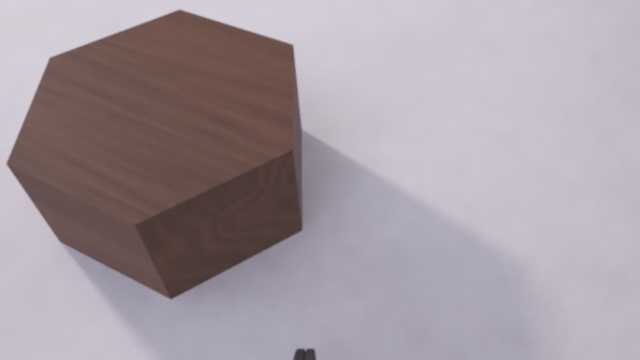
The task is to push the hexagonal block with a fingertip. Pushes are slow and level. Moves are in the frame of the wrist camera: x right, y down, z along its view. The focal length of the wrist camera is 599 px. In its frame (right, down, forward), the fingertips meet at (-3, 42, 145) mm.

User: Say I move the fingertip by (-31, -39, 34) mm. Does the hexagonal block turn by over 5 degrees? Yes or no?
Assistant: No

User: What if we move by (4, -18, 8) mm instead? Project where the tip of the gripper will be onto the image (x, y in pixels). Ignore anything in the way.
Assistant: (322, 276)

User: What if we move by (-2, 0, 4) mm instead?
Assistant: (296, 351)

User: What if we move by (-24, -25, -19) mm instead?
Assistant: (187, 262)
